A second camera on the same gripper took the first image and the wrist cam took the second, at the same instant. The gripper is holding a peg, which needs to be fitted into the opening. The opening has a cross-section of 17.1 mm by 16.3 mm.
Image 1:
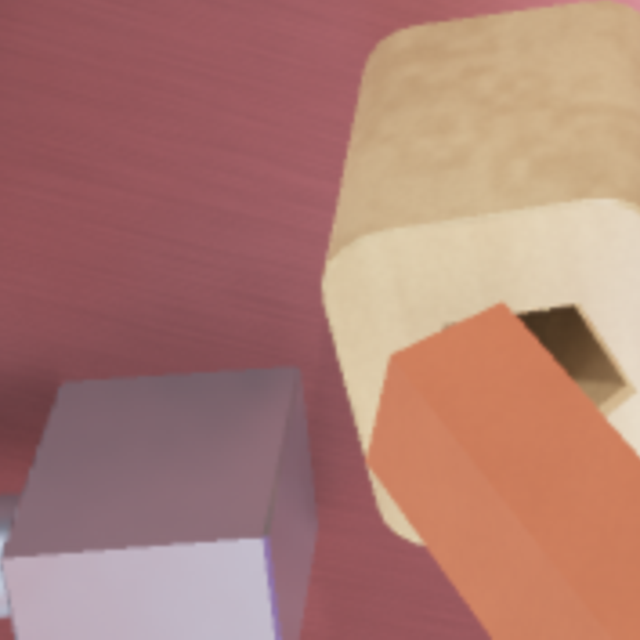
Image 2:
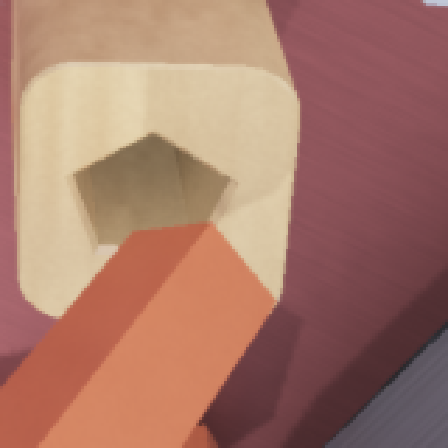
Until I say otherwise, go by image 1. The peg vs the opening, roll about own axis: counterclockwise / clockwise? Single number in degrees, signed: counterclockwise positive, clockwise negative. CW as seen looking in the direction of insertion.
-5
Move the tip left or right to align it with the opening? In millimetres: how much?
Right, 6 mm
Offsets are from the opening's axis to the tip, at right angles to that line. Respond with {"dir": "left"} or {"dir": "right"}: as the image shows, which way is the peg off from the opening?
{"dir": "left"}
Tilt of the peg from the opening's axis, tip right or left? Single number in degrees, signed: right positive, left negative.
-31
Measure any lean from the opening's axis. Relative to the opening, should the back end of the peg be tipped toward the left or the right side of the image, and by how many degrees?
Toward the left side, 31 degrees
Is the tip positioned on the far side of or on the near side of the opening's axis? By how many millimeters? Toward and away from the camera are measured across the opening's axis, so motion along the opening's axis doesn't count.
Near side, 5 mm
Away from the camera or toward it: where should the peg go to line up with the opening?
Away from it
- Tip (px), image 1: (454, 391)
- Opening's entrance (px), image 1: (526, 383)
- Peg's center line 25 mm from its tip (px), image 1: (609, 584)
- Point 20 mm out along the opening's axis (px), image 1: (517, 563)
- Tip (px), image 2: (199, 284)
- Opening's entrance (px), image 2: (150, 201)
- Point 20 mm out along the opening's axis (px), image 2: (171, 335)
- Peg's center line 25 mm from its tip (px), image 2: (96, 423)
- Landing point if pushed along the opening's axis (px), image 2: (191, 245)
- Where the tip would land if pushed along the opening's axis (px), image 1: (459, 341)
